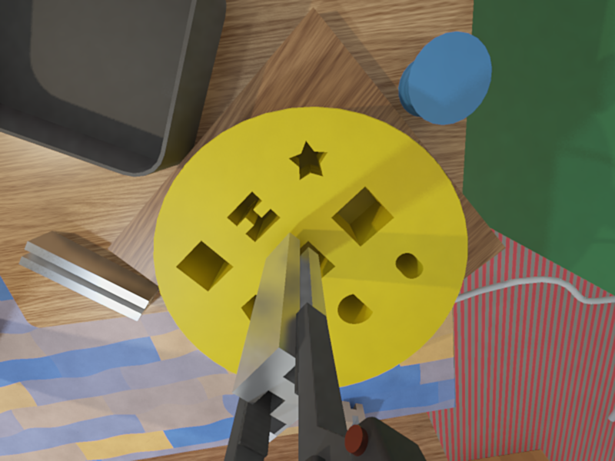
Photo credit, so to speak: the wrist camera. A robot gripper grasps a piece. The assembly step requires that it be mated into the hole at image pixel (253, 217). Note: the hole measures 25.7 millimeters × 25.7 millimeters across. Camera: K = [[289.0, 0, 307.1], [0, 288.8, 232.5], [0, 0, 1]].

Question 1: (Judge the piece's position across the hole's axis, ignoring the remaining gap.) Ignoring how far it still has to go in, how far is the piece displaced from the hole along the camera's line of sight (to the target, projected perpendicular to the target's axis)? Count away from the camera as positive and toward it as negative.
+18.7 mm
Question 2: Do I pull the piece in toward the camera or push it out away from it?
Pull it in toward the camera, 18.7 mm.
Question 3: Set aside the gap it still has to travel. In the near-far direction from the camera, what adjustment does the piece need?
Move it nearer the camera.
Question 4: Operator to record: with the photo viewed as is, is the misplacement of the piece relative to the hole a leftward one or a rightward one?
Rightward
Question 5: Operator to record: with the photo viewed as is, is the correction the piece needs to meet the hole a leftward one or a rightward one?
Leftward
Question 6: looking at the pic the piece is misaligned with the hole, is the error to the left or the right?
to the right
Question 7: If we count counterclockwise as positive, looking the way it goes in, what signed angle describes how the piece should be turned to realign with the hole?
-4°
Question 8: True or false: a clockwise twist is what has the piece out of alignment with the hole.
False
